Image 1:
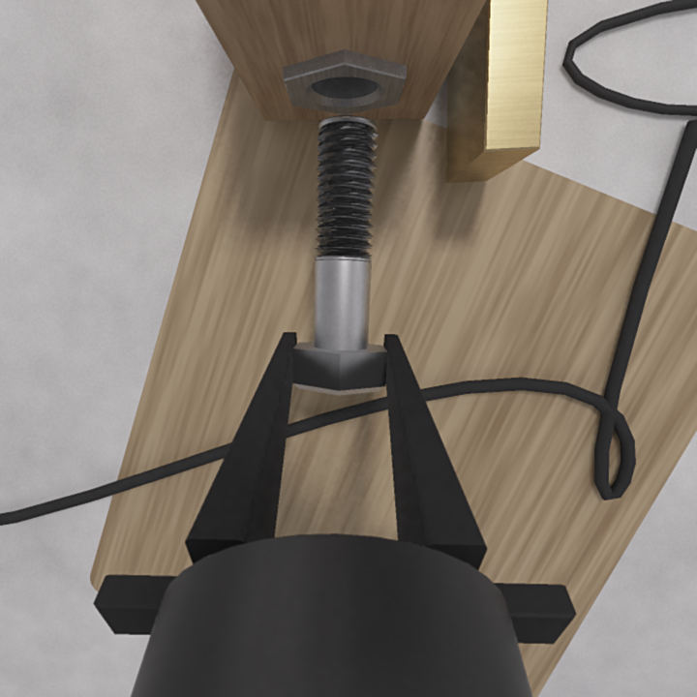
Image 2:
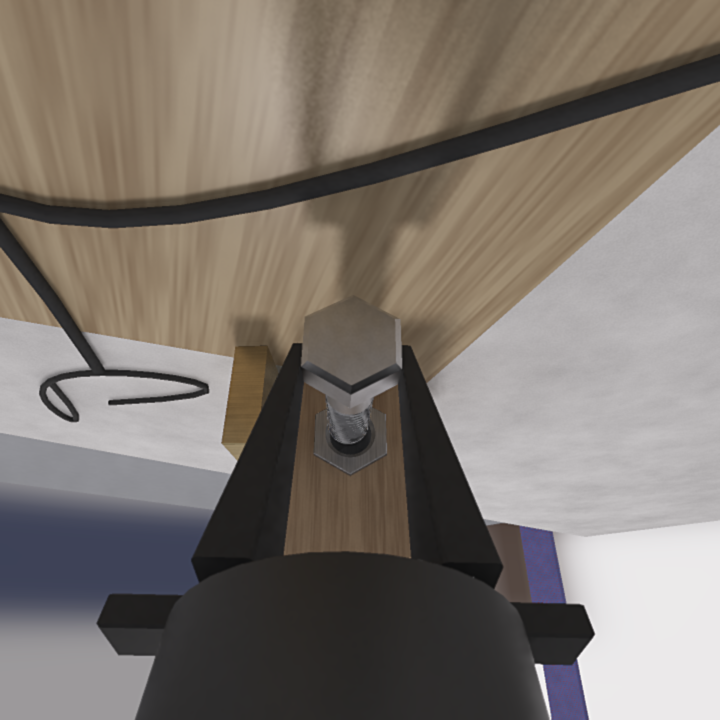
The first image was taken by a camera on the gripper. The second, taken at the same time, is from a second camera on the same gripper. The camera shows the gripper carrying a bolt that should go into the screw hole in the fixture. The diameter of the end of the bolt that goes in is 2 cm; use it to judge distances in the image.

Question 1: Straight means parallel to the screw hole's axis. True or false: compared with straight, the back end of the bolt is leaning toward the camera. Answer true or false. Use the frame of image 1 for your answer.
true
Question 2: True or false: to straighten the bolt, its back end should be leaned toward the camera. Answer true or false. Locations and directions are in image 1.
false
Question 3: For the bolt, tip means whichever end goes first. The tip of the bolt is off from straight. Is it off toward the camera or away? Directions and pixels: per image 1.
away
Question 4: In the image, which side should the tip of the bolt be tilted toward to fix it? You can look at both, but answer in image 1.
Left
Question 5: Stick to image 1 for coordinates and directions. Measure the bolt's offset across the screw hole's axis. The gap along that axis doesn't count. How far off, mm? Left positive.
-1.0 mm
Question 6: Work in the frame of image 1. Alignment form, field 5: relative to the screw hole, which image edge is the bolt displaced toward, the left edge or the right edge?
Right edge
